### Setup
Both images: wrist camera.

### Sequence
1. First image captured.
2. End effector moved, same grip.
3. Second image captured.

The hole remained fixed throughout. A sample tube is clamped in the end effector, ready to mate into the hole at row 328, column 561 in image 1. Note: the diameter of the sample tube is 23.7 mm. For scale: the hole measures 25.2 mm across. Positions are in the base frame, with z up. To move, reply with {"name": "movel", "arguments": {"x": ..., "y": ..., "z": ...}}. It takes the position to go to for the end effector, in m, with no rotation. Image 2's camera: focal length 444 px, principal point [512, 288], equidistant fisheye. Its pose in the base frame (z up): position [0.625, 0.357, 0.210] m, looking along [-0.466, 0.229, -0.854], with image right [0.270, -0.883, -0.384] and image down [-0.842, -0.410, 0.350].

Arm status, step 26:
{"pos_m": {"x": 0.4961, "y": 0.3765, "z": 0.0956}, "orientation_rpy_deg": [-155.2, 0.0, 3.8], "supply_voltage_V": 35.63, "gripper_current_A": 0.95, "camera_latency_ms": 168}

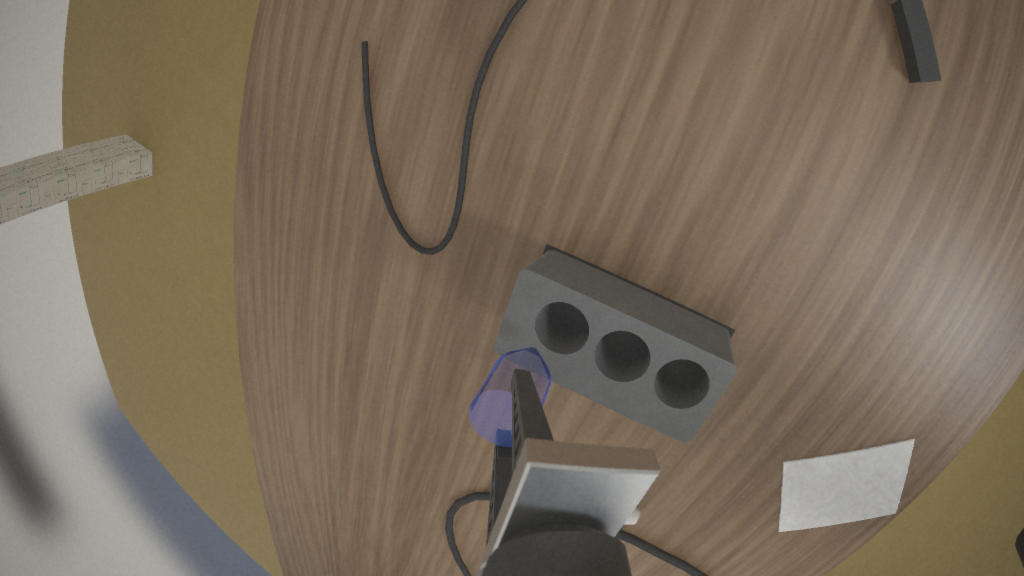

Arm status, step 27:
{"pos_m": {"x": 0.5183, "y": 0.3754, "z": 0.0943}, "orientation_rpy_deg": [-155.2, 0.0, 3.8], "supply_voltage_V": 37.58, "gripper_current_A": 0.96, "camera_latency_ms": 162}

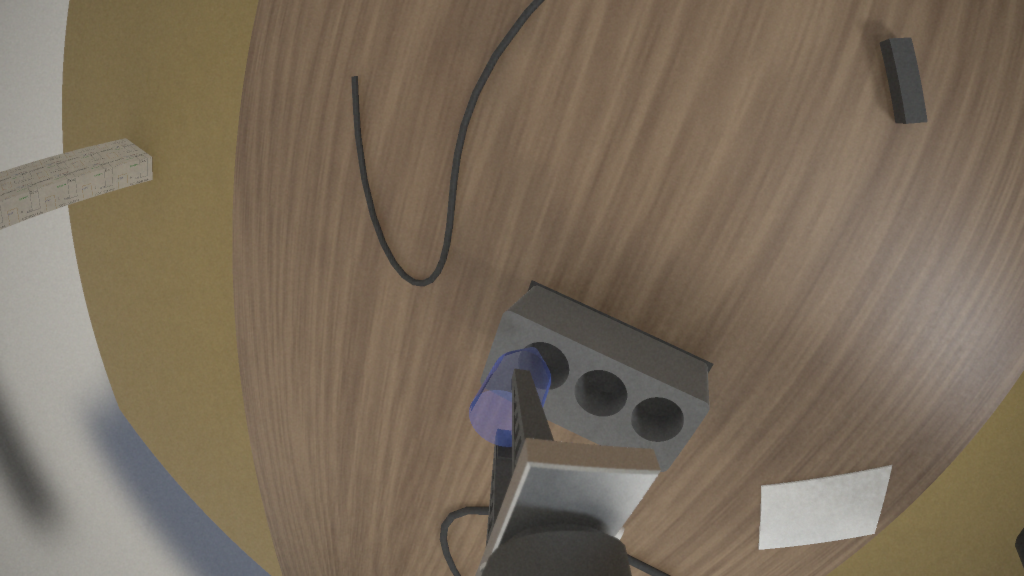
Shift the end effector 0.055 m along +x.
{"name": "movel", "arguments": {"x": 0.5733, "y": 0.3754, "z": 0.0943}}
